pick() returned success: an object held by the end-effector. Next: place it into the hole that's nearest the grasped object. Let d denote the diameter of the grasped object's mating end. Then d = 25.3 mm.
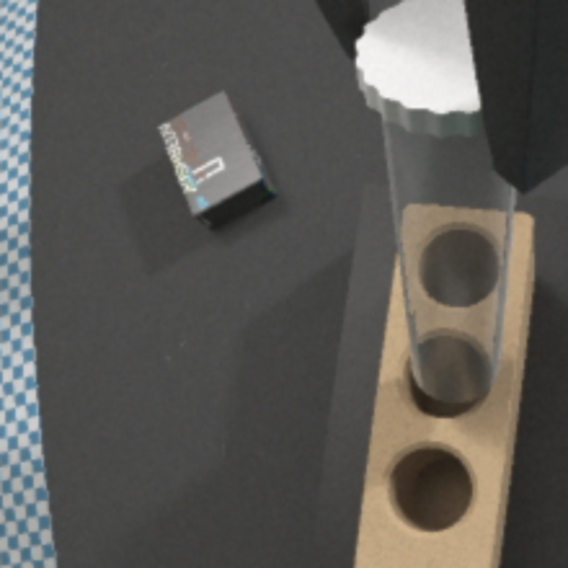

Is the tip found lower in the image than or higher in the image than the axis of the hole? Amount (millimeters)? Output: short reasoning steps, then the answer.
Tip at (455, 364), hole at (443, 375)
Gap along the axis ≈ 14.2 mm
Pushed straight in, it lands at (460, 372)
Its miss has a component of 2.5 px toward the top of the picture
Scale that way ≈ 3.2 px/mm
Offset = 2.5 / 3.2 = 0.8 mm
=> Higher, 0.8 mm
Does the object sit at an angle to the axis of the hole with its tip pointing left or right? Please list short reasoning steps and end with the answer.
Tip at (455, 364)
50 mm back along its center line: (454, 271)
If it were straight, that would be at (434, 327)
The difference has a component of 18.9 px right
At about 4.27 px/mm, that's 18.9 / 4.27 = 4.4 mm
Its rear end leans asin(4.4 / 50) = 5° that way, so its tip points left
=> Left
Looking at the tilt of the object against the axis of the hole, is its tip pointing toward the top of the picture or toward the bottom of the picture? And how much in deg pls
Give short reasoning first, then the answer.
Tip at (455, 364)
50 mm back along its center line: (454, 271)
If it were straight, that would be at (434, 327)
The difference has a component of 58.0 px toward the top of the picture
At about 4.12 px/mm, that's 58.0 / 4.12 = 14.1 mm
Its rear end leans asin(14.1 / 50) = 16° that way, so its tip points toward the bottom of the picture
=> Down, 16 deg
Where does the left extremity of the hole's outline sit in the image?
(401, 376)
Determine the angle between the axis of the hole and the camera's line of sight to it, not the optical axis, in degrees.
11 deg
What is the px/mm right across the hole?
3.2
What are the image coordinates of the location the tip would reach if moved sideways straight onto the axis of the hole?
(438, 367)
